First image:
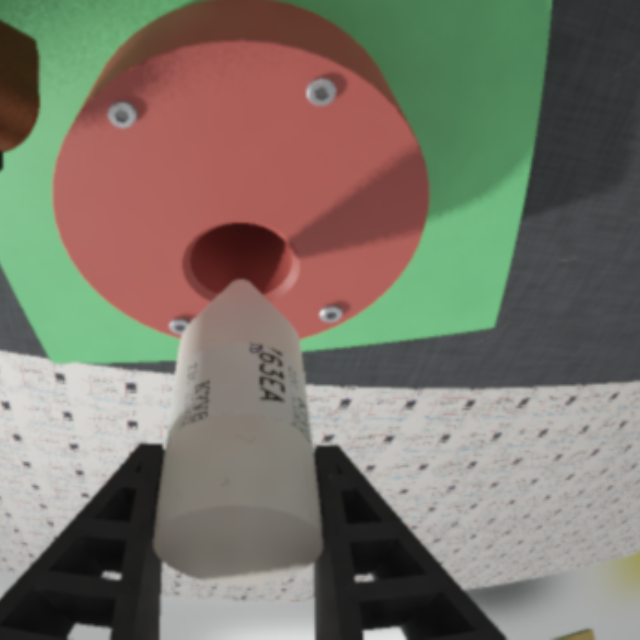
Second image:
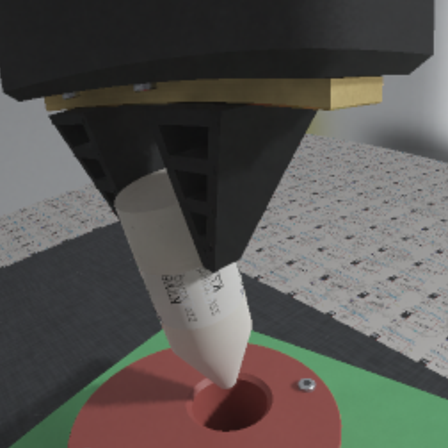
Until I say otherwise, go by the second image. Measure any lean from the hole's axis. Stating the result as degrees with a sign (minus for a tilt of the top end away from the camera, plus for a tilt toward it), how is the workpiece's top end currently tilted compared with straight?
+6.6°
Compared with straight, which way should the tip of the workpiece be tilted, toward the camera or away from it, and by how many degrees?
Toward the camera, 6.6°
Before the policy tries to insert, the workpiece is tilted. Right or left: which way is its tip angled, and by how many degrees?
Right, 7.7 degrees
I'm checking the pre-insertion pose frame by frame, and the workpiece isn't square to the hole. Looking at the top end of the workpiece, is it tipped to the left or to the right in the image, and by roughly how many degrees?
To the left, about 7.7°
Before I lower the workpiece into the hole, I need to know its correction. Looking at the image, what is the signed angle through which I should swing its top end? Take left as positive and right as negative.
-7.7°
